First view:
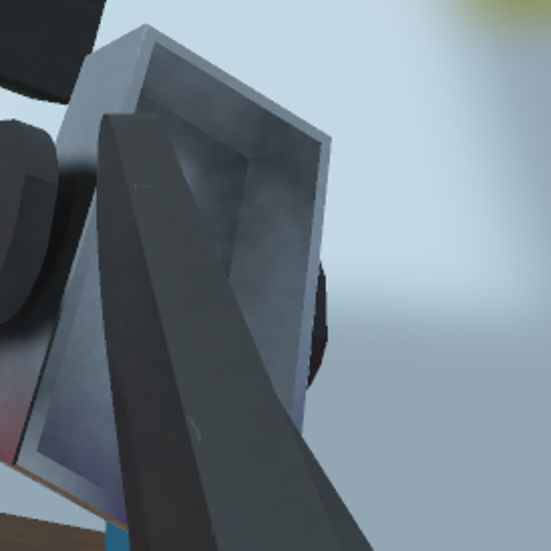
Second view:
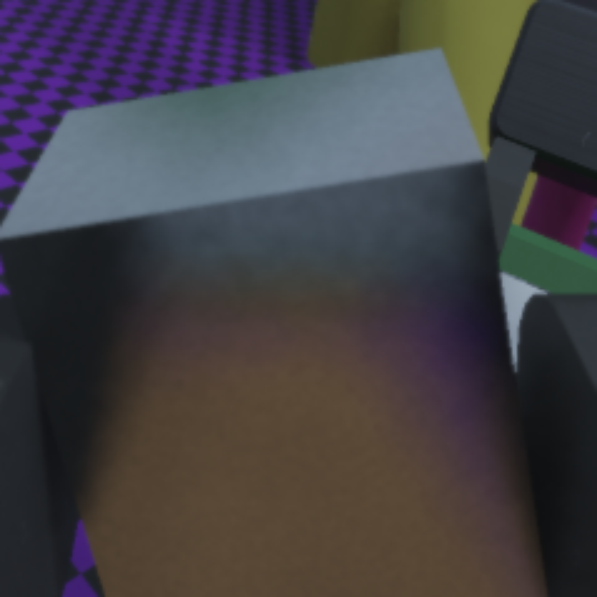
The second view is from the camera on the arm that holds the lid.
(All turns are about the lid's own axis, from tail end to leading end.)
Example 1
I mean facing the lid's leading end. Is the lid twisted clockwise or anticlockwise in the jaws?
clockwise
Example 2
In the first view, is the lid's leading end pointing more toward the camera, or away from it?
toward
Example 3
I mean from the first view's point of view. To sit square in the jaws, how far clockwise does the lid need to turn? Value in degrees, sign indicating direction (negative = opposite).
-10.5
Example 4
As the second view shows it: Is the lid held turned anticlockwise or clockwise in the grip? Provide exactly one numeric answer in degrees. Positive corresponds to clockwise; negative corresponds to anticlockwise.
-10.5
